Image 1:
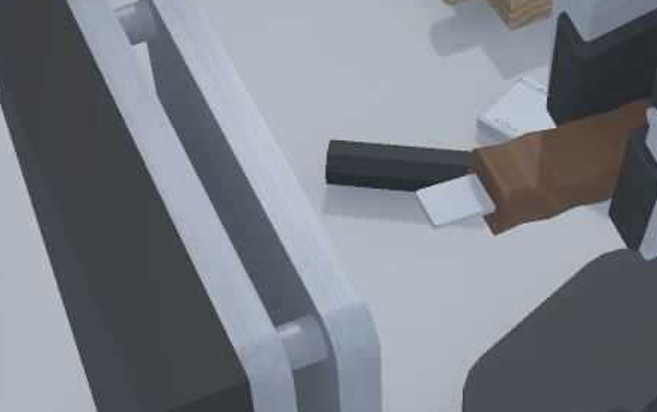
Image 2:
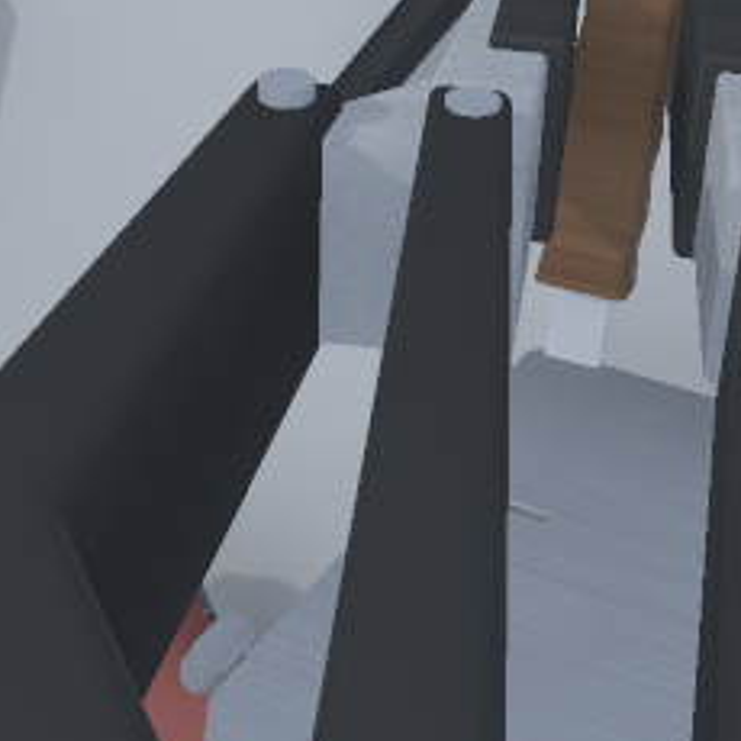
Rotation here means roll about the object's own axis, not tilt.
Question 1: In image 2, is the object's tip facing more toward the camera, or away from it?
Away

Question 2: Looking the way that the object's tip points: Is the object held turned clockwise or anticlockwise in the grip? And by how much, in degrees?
12 degrees clockwise

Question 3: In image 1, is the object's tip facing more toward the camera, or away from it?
Toward
